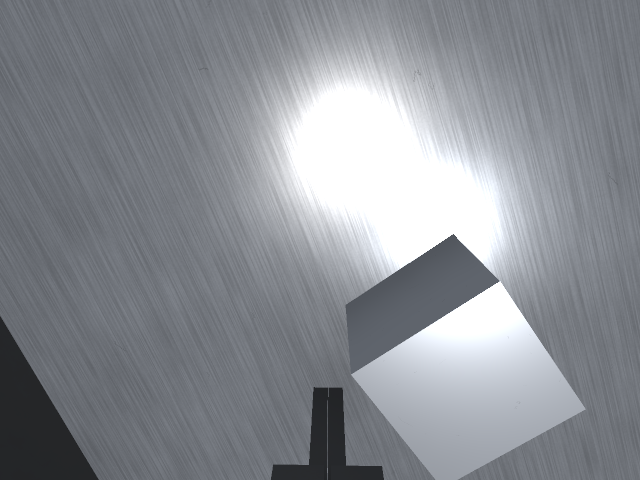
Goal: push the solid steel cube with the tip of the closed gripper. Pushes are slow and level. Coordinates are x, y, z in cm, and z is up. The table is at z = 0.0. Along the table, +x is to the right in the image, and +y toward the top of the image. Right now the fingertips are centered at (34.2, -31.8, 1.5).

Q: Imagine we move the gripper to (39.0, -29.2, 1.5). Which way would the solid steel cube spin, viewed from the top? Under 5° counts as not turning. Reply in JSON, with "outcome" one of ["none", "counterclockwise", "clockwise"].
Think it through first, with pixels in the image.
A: The push goes from (327, 404) to (445, 349).
In the image, it goes mostly right.
The center of mass is at (448, 349). Projected to the push's height, it's at (441, 334).
The push's line passes below the center of mass.
Pushing right, below the center of mass, turns it counterclockwise.
Answer: {"outcome": "counterclockwise"}

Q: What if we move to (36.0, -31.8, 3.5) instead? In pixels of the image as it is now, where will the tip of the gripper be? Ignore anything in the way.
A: (373, 436)

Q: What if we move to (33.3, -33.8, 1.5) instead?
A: (306, 442)

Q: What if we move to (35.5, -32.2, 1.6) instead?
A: (359, 412)

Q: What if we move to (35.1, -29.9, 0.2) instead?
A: (348, 347)

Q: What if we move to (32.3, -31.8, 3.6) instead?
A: (278, 438)

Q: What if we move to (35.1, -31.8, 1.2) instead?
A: (348, 399)
